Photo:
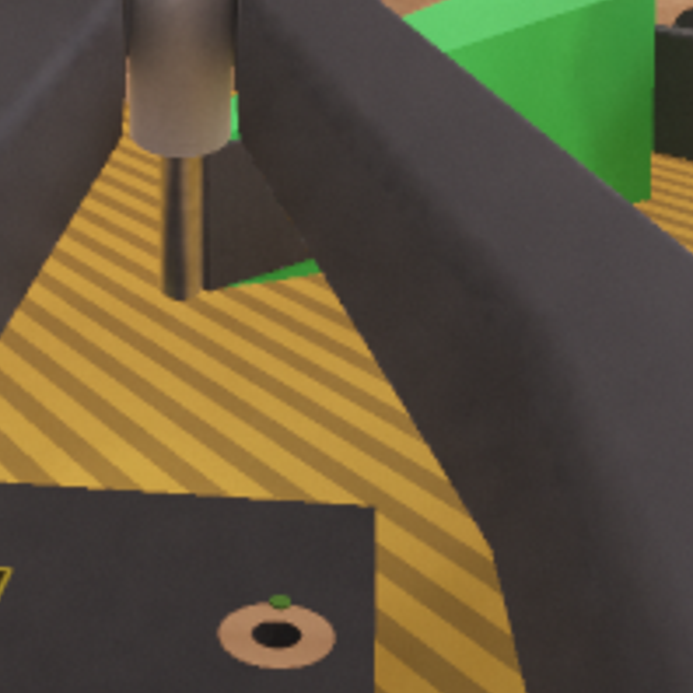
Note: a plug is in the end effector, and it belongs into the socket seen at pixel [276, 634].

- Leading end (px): (180, 293)
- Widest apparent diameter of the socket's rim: 51 px
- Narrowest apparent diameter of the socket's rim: 28 px
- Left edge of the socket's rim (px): (251, 634)
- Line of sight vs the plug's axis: 54°
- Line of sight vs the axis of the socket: 60°
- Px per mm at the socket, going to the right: 11.0
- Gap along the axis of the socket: 2.8 cm
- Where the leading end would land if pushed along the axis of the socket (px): (180, 567)
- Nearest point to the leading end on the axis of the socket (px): (278, 336)
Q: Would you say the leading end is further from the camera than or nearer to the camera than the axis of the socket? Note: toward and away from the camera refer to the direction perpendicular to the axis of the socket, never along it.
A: Further
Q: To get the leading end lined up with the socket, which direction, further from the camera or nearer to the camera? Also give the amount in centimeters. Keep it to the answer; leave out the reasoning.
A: Nearer, 1.2 cm
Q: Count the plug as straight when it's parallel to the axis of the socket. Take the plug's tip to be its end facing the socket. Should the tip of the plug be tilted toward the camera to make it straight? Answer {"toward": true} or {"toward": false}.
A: {"toward": true}
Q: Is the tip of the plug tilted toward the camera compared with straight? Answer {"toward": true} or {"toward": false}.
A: {"toward": false}
